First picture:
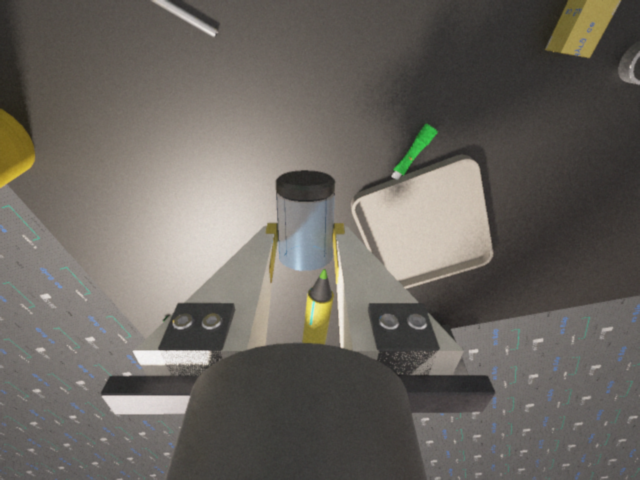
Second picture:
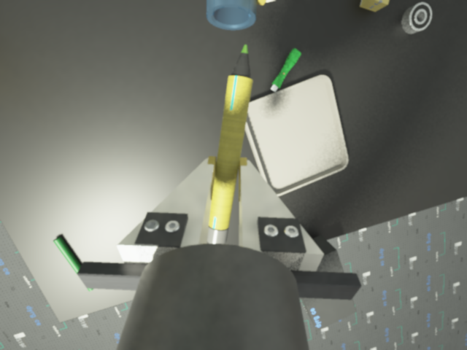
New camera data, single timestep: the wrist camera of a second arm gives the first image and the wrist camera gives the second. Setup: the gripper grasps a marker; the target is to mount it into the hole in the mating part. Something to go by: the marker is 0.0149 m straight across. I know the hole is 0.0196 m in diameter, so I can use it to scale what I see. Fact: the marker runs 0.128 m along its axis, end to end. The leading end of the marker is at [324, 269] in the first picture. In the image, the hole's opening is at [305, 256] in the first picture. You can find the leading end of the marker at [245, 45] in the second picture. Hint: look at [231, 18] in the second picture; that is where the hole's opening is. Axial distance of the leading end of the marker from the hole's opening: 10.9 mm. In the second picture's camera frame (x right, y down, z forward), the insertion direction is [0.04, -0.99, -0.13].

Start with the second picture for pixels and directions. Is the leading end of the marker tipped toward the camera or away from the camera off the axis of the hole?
toward
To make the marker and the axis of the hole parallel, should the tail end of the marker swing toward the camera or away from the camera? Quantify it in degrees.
toward, 7°
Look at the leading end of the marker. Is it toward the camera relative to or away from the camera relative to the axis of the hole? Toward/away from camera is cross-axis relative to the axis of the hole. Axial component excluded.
away
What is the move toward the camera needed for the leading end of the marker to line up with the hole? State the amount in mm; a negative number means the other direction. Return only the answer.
6.4
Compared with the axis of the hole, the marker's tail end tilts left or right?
left
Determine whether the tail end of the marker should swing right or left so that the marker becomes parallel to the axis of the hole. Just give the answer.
right
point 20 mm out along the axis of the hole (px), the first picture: [305, 288]
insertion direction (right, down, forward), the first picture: [0.01, -0.88, -0.47]
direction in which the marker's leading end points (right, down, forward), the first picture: [0.10, -0.81, -0.58]
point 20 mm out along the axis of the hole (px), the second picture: [229, 56]
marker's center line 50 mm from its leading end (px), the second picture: [232, 131]
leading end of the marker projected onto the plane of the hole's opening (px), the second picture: [246, 24]
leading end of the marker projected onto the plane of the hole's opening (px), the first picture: [325, 251]
